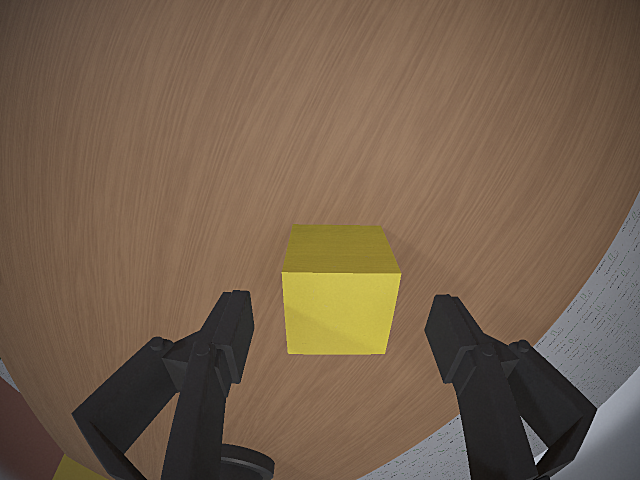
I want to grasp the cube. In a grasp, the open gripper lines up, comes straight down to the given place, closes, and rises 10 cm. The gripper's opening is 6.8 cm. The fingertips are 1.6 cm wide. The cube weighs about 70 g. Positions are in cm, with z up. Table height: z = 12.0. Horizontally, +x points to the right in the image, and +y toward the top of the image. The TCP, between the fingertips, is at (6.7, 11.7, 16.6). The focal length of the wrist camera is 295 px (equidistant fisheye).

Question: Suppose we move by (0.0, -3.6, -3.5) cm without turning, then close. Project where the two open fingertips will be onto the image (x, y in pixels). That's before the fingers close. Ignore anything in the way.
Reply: (273, 319) and (397, 321)

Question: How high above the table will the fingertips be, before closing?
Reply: 1.0 cm

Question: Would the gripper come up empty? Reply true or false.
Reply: true

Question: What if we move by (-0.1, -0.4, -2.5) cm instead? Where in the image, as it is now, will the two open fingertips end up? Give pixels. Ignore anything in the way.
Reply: (262, 282) and (409, 285)

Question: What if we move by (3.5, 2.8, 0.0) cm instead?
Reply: (350, 244) and (522, 248)

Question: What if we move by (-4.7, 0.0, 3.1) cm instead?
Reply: (111, 353) and (303, 381)
